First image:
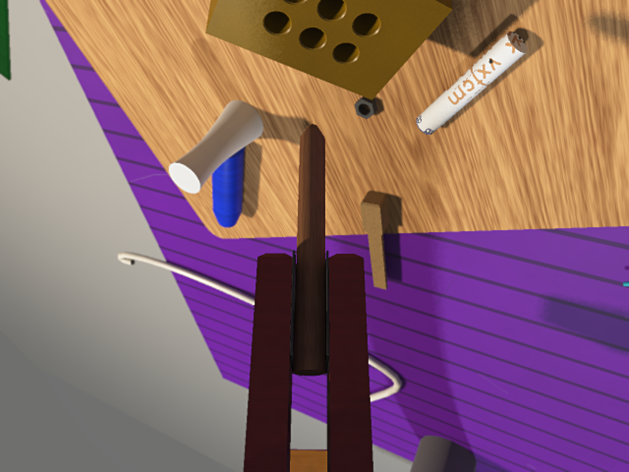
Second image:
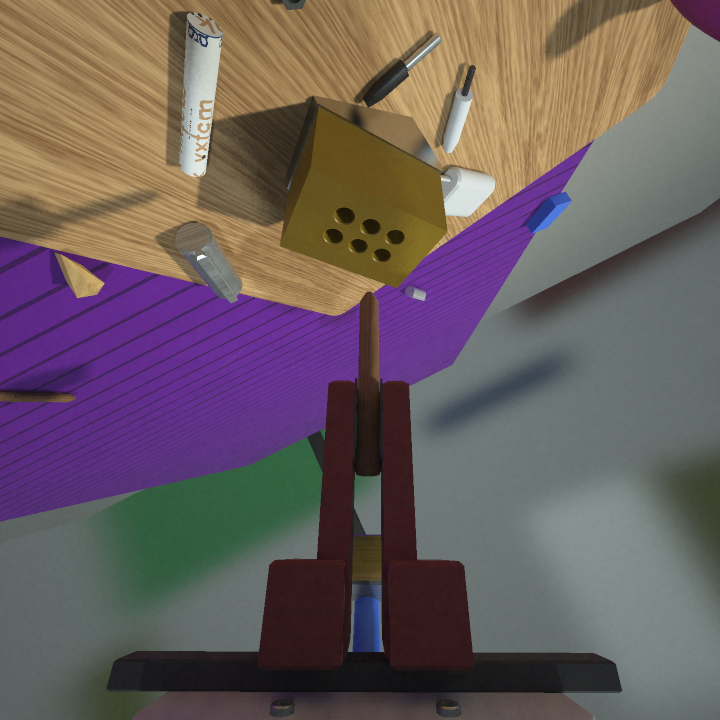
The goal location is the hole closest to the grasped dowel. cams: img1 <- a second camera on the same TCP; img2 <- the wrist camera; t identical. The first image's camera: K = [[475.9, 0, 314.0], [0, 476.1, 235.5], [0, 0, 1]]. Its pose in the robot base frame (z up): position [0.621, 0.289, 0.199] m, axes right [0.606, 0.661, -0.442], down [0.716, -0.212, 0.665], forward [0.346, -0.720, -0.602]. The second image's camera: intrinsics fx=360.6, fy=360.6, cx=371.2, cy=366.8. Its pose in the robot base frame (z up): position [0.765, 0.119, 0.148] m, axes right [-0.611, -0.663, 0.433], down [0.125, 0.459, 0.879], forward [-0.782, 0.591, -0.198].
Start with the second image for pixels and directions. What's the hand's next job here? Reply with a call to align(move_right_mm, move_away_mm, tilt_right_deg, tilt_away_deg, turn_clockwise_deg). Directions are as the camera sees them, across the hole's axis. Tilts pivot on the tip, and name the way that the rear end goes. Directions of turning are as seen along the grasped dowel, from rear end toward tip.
align(0.2, -0.1, 0, 0, 0)
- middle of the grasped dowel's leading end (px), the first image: (312, 127)
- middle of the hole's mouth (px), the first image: (312, 39)
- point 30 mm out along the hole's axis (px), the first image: (312, 107)
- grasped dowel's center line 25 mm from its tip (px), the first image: (311, 199)
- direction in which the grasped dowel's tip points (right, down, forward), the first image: [0.01, -0.89, 0.46]
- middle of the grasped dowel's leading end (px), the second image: (369, 294)
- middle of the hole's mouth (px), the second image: (370, 227)
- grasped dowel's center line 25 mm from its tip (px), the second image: (368, 346)
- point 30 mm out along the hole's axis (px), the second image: (369, 278)
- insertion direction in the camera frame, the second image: [0.00, -0.89, 0.46]
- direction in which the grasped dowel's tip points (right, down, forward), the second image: [0.00, -0.89, 0.46]
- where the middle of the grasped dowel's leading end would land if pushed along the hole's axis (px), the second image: (369, 227)
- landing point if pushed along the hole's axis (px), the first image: (313, 38)
